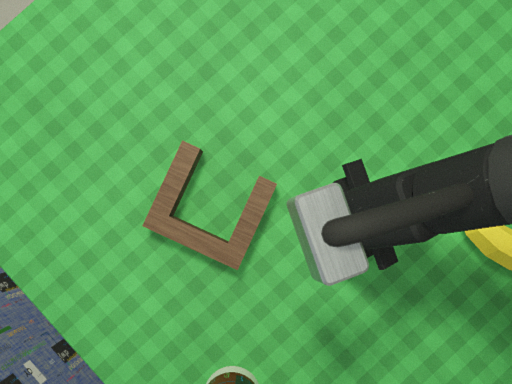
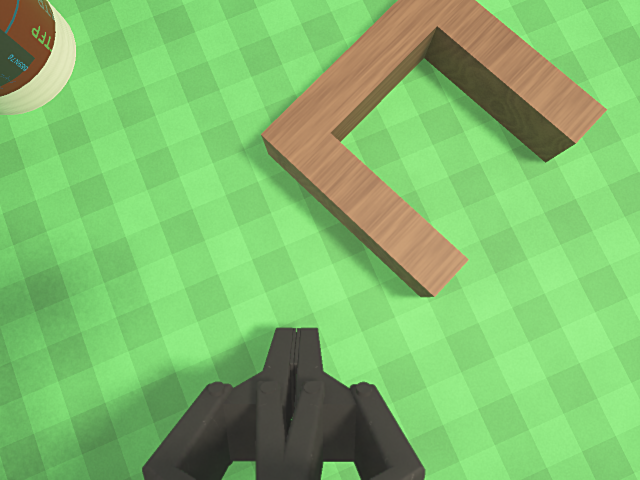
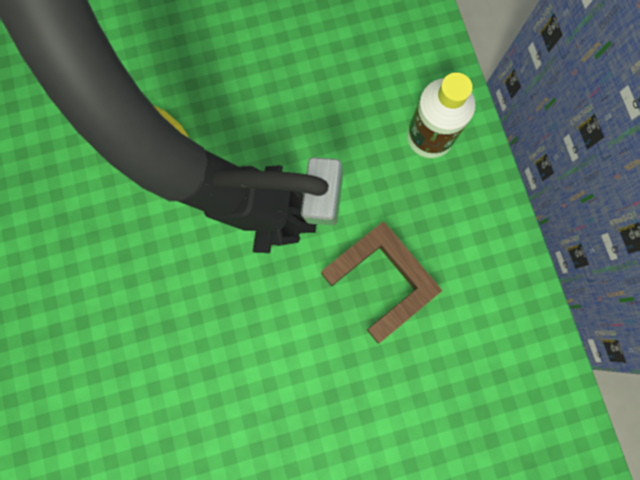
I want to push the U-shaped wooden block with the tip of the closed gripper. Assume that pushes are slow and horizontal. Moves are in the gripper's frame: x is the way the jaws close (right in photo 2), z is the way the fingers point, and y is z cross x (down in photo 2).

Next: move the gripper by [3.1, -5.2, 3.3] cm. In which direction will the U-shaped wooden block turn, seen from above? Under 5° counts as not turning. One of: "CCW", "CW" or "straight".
straight

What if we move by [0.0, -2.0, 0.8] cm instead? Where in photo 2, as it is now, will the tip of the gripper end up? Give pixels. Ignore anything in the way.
[297, 297]

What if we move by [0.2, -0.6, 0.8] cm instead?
[302, 325]

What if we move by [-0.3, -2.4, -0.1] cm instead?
[287, 299]

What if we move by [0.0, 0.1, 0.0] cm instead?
[297, 357]

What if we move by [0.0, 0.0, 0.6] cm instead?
[298, 344]
